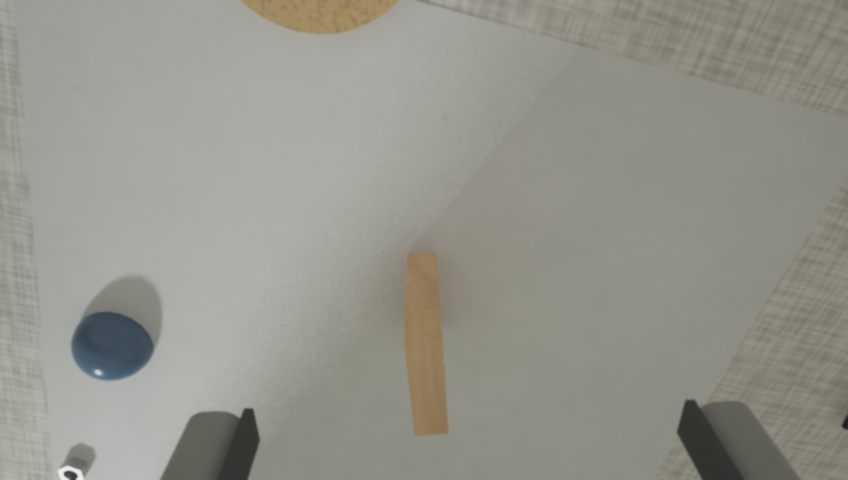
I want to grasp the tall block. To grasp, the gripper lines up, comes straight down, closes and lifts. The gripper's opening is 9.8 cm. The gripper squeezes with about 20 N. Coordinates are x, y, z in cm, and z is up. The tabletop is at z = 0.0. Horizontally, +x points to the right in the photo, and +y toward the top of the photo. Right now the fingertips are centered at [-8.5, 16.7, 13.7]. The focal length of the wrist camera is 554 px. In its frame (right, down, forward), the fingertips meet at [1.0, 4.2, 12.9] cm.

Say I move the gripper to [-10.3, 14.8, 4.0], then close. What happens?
The fingers miss it, and close on air.

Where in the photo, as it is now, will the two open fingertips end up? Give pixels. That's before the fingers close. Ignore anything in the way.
[281, 274] and [524, 270]

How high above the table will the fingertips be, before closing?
4.0 cm

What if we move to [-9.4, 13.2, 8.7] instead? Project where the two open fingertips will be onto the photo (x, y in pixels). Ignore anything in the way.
[283, 386] and [570, 380]
